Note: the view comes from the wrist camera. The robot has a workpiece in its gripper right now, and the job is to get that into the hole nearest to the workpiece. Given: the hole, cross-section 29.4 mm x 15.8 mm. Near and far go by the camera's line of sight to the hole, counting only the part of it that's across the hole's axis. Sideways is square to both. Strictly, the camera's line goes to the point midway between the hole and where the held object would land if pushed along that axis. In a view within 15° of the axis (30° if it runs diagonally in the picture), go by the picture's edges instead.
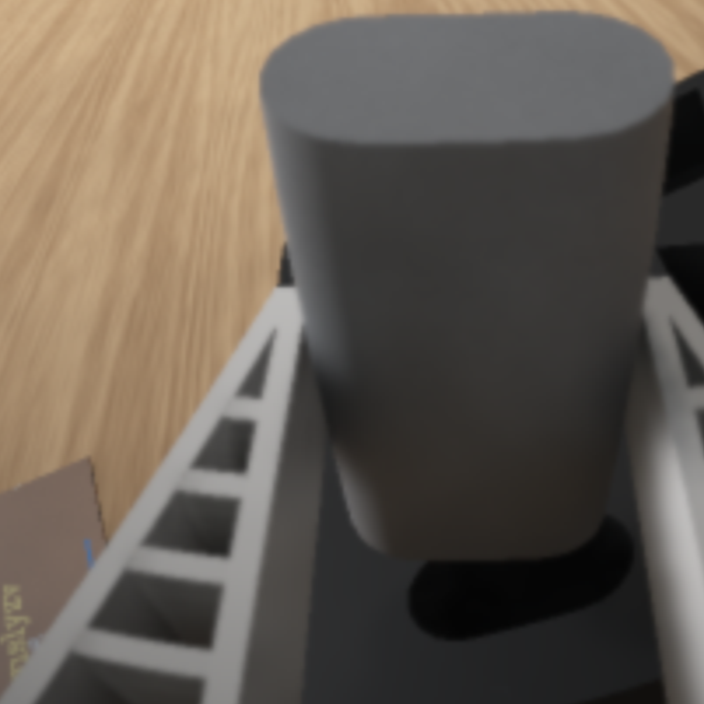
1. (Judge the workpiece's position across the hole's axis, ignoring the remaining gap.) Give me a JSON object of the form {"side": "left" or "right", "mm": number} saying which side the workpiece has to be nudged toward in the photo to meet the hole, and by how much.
{"side": "left", "mm": 2}
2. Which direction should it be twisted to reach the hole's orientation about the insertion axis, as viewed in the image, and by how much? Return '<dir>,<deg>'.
counterclockwise,7
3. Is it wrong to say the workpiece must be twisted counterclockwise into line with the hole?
No
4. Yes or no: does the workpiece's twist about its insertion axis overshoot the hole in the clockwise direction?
Yes
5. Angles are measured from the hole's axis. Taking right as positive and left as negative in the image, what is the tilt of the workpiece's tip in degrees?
-14°
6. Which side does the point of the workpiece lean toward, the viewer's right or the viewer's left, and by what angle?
The viewer's left, 14°
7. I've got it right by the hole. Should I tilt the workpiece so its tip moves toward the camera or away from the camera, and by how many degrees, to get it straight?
Tip toward the camera, 17°
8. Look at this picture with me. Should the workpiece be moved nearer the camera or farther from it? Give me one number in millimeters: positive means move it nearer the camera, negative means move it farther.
+2 mm
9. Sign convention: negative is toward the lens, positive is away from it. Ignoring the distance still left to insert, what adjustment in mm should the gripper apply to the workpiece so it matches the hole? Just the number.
-2
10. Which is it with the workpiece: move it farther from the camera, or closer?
Move it closer to the camera, 2 mm.
